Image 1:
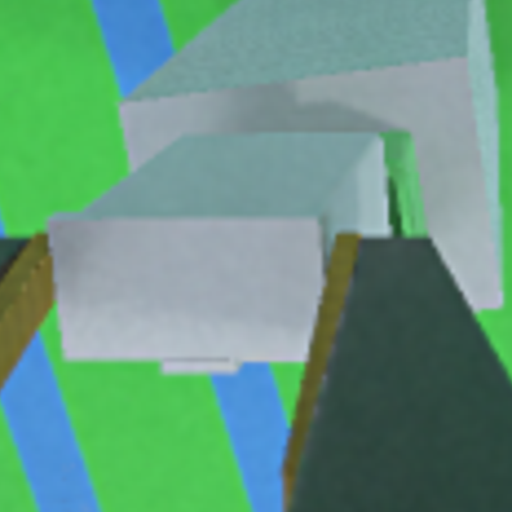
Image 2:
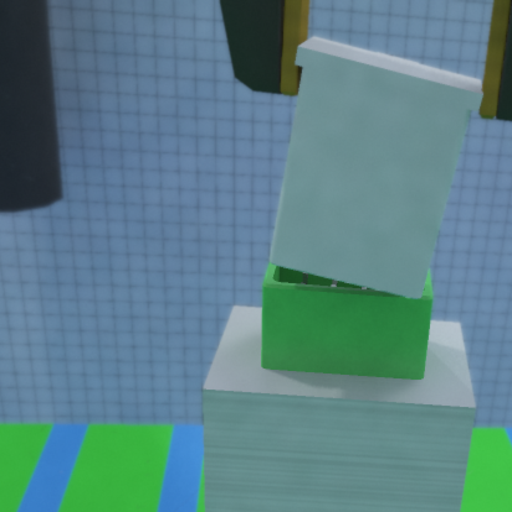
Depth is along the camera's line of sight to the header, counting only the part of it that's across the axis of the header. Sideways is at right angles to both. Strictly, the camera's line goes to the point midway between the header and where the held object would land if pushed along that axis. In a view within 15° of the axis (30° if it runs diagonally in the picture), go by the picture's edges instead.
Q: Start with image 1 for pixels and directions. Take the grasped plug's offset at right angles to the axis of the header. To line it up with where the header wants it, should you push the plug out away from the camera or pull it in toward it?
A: Push out
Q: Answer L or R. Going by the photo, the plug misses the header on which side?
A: L
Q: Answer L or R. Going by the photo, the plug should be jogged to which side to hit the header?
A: R
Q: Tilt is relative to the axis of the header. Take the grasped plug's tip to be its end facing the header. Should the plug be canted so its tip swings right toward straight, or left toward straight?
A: Left
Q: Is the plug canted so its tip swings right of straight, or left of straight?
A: Right
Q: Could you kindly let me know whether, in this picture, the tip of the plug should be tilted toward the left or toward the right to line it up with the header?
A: The tip should be tilted toward the left.
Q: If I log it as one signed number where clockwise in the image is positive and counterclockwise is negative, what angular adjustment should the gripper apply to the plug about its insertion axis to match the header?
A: -5°
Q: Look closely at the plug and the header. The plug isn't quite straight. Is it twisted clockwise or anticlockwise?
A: clockwise
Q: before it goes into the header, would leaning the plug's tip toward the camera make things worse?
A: yes
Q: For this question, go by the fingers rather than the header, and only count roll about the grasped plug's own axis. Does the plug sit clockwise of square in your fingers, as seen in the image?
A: No
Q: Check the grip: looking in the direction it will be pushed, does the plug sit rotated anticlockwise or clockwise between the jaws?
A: It sits rotated anticlockwise between the jaws.
